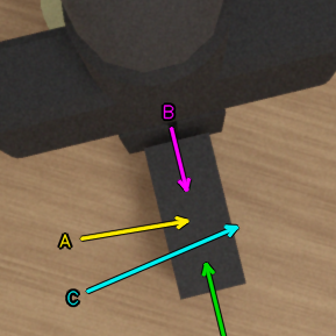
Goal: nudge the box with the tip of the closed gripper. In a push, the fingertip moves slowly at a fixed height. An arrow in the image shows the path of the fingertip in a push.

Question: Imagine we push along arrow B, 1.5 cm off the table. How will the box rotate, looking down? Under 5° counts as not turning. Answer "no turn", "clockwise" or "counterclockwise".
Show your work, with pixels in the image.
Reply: The push goes from (171, 128) to (186, 189).
In the image, it goes mostly down.
The center of mass is at (195, 220).
The push's line passes through the center of mass.
Pushing down, through the center of mass, slides it with almost no turn.
Answer: no turn
